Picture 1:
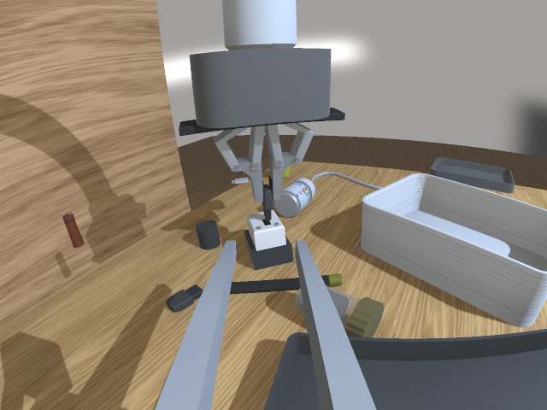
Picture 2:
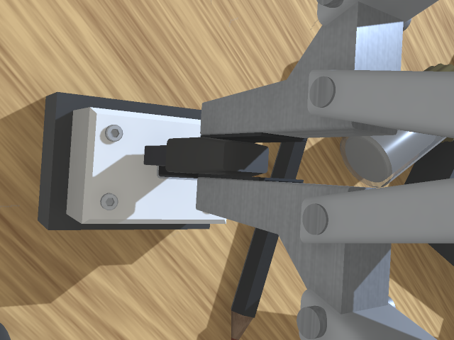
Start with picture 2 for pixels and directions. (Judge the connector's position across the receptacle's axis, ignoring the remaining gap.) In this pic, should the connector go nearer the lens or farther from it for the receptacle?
Farther
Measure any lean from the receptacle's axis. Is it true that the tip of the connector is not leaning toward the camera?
No
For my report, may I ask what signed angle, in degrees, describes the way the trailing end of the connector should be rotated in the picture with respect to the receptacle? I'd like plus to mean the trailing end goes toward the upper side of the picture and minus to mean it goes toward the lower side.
-3°
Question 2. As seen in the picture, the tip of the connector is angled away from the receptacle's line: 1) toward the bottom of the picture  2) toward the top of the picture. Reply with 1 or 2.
1
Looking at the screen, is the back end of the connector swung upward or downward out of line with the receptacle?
upward
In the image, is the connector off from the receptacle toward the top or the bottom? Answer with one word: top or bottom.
top
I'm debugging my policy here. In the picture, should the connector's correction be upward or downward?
Downward
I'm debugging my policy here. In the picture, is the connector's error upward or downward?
Upward
